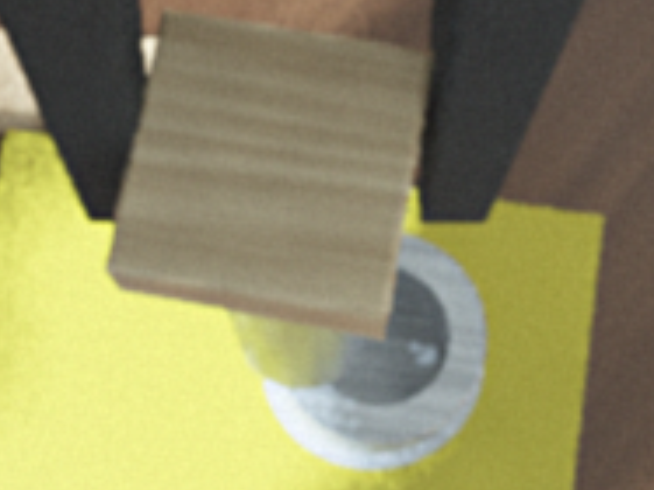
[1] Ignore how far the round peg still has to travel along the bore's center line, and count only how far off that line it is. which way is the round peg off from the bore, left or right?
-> left

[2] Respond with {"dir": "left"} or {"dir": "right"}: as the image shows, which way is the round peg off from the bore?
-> {"dir": "left"}

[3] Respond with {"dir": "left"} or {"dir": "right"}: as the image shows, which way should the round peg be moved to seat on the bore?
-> {"dir": "right"}

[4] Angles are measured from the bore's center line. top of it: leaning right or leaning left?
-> left

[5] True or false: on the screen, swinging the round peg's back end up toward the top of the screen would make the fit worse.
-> True

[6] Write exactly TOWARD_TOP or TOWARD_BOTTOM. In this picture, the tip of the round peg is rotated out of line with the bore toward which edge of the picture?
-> TOWARD_BOTTOM

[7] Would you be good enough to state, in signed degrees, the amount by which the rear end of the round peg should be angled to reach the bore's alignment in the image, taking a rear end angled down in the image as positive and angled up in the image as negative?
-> +2°
